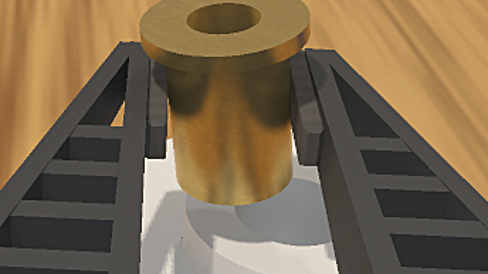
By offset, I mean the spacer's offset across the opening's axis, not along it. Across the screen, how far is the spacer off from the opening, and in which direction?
7.6 mm to the left
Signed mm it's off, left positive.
7.6 mm
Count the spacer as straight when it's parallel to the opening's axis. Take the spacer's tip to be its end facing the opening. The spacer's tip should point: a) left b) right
a
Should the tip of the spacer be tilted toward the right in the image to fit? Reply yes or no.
no
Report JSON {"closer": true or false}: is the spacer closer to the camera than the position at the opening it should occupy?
{"closer": true}
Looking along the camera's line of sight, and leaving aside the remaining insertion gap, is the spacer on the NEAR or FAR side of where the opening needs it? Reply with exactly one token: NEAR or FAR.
NEAR
